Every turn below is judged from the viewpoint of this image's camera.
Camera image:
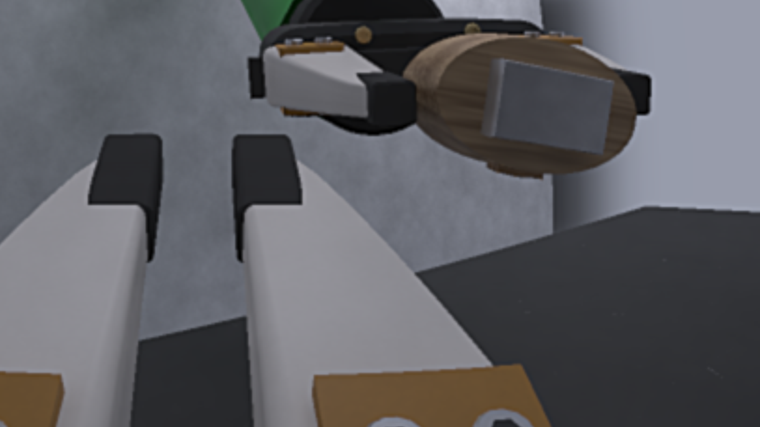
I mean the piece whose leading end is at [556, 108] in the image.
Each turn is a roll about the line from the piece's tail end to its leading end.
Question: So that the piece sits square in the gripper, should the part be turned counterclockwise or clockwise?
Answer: counterclockwise
